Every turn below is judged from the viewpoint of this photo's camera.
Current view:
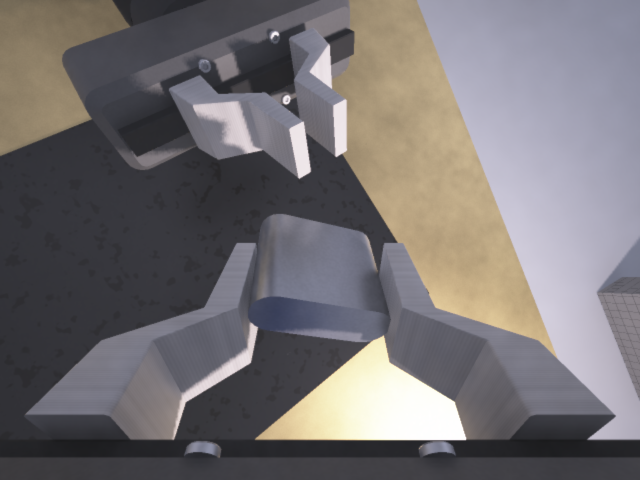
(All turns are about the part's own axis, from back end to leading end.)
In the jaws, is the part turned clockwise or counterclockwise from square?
clockwise

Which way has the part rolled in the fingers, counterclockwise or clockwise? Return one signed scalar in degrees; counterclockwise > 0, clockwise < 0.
-18
